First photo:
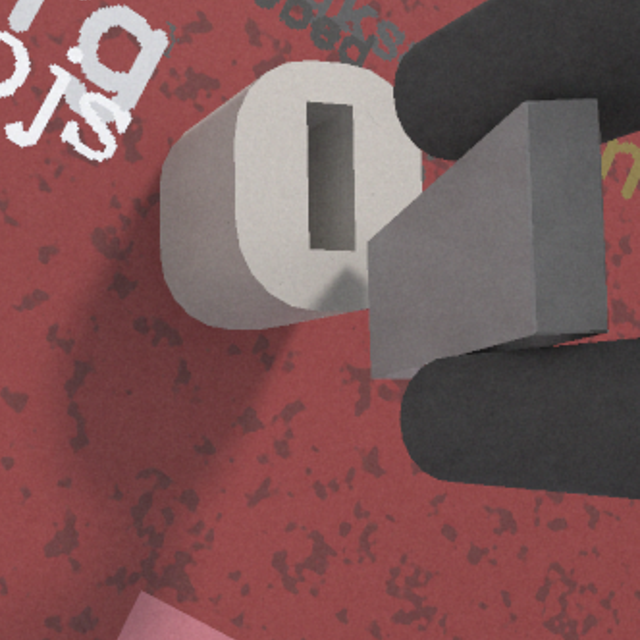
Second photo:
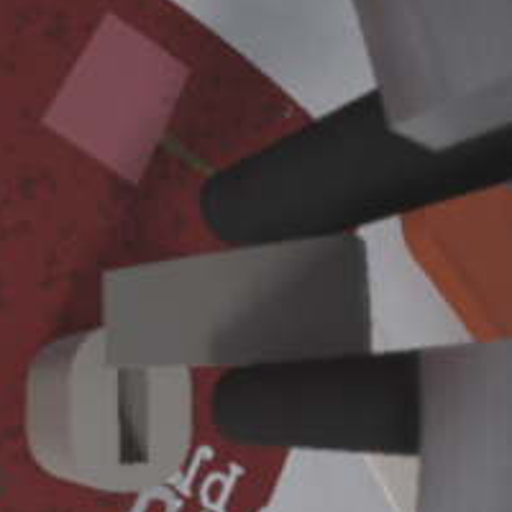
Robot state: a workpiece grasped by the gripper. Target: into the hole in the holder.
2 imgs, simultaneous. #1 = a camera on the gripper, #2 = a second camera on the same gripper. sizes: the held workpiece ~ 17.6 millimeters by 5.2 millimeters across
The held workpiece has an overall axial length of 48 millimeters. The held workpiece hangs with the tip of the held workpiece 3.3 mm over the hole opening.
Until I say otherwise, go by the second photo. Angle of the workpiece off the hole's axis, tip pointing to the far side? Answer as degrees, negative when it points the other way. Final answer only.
-22
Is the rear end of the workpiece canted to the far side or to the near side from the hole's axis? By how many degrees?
far side, 22°
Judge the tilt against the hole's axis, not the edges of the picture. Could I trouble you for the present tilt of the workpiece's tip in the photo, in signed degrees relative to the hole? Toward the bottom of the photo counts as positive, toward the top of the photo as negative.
-4°
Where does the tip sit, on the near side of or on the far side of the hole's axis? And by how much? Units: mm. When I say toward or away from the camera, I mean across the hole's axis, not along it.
near side, 4 mm
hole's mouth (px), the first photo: (331, 176)
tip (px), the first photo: (389, 309)
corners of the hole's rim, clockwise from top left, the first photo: (306, 101), (352, 105), (355, 251), (309, 249)
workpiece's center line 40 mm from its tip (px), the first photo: (519, 240)
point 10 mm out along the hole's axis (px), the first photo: (379, 154)
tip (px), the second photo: (112, 320)
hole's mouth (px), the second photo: (133, 414)
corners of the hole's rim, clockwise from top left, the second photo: (117, 365), (147, 365), (148, 463), (118, 465)
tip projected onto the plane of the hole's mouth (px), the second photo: (104, 322)
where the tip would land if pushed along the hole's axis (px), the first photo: (373, 312)
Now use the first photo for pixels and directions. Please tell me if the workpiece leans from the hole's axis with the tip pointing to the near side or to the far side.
far side
